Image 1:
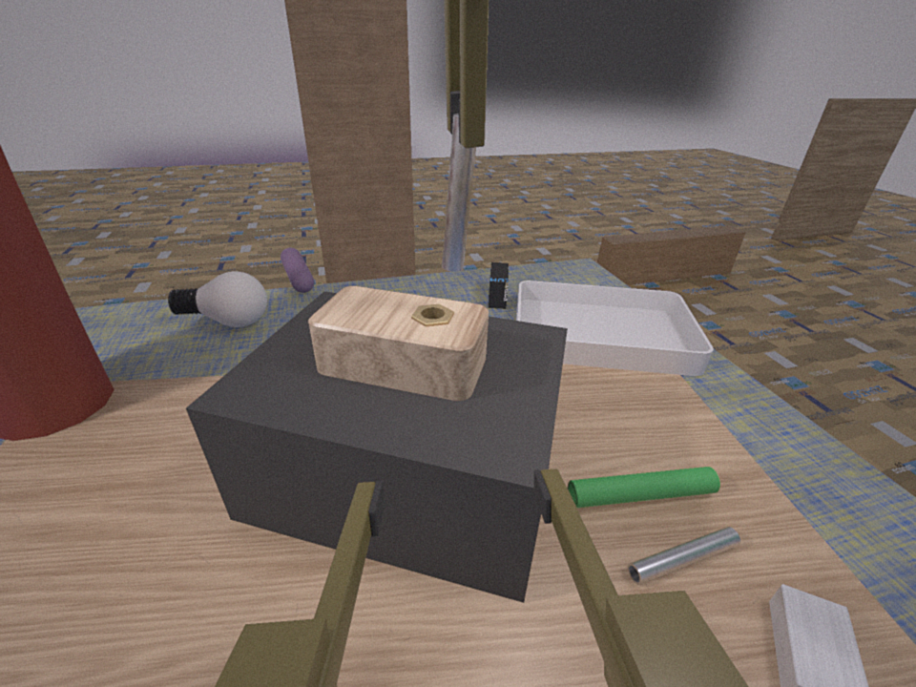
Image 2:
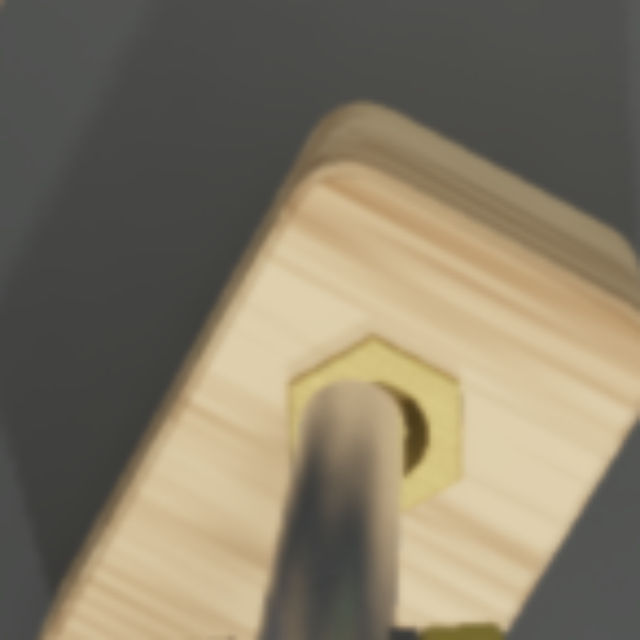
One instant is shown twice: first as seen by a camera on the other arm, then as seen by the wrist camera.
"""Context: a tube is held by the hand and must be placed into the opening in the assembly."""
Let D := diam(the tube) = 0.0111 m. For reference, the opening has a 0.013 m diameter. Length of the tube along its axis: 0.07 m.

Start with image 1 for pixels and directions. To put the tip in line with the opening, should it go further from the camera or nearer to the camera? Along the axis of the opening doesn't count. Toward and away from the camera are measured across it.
nearer
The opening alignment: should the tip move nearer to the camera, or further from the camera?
nearer
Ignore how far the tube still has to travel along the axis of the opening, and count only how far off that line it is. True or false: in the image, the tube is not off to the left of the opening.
True
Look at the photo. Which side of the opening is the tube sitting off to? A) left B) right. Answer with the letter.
B
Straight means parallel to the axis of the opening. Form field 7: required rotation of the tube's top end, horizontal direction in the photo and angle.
Left, 4°
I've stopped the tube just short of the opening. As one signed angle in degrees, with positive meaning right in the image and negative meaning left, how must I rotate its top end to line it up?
-4°
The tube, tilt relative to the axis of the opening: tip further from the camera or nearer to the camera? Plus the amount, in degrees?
1 deg further
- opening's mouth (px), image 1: (432, 313)
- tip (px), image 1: (452, 267)
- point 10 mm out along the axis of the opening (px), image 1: (432, 296)
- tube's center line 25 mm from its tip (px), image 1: (457, 218)
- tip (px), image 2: (351, 430)
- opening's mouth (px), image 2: (374, 434)
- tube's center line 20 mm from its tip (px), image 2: (343, 498)
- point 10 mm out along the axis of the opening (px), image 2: (370, 468)
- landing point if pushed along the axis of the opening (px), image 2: (364, 348)
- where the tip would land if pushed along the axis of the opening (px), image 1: (451, 310)
